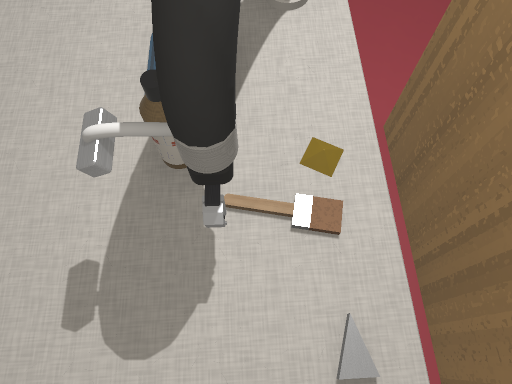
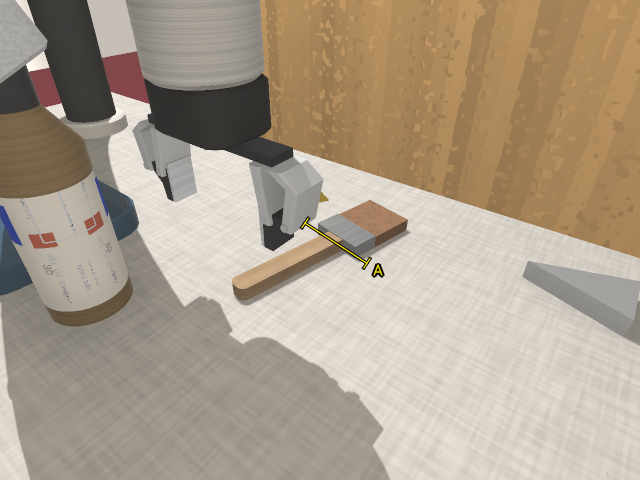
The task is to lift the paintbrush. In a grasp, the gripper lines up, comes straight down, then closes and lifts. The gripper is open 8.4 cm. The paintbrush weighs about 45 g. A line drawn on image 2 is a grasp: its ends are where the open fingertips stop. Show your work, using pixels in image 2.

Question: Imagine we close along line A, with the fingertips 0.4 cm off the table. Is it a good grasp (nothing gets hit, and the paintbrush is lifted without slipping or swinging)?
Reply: Open fingertips: [305, 223] and [366, 263]
Way in: clear.
The fingers overlap it by 0.9 cm from their tips.
Width at the pads: 5.0 cm
Once gripped, the pads press on it head-on.
Weight: about 45 g
Center of mass: [336, 239], 0.0 cm horizontally from the middle of where it's gripped
The pads can hold that.
Answer: Yes
